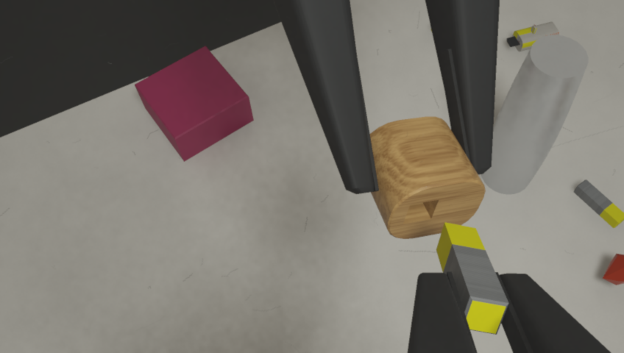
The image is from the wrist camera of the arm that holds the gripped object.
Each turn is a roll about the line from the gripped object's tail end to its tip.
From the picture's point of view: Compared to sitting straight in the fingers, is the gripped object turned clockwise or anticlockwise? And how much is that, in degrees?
Clockwise, 11°
